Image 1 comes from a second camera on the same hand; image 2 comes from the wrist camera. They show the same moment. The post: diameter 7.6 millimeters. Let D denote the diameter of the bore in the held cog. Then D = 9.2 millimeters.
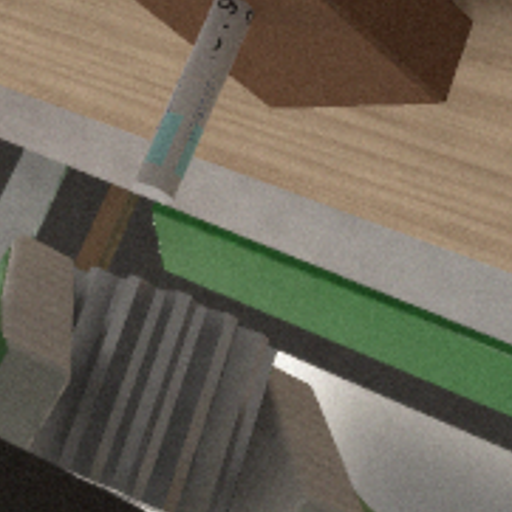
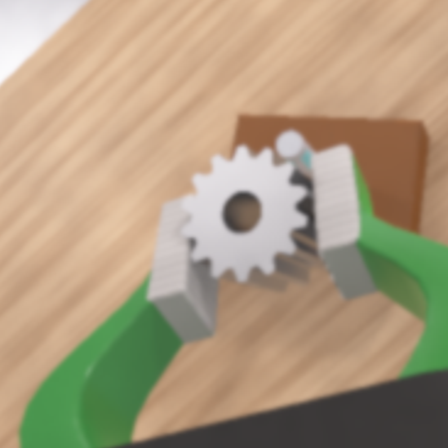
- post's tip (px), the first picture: [152, 192]
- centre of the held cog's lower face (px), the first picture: [170, 313]
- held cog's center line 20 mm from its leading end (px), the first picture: [116, 466]
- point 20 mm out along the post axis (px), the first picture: [102, 304]
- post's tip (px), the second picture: [289, 144]
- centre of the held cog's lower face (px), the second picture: [280, 231]
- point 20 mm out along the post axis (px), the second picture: [264, 117]
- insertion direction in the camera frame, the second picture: [0.34, 0.30, 0.89]
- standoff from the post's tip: 0.0215 m
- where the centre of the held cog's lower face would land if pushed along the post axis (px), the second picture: [306, 250]
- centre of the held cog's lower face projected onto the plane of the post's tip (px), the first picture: [230, 168]

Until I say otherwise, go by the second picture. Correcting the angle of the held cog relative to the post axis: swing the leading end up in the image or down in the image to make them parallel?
down

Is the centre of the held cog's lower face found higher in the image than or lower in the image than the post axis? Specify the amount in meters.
lower, 0.0303 m

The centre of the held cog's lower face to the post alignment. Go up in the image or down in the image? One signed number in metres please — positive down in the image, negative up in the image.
-0.0303

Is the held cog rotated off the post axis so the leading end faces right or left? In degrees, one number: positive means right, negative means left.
2

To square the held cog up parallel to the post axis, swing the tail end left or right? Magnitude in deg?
right, 2 degrees

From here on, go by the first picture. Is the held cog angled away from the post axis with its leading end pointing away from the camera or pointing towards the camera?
away

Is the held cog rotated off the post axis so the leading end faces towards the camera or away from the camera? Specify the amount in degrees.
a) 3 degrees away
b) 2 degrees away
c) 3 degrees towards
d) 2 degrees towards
b
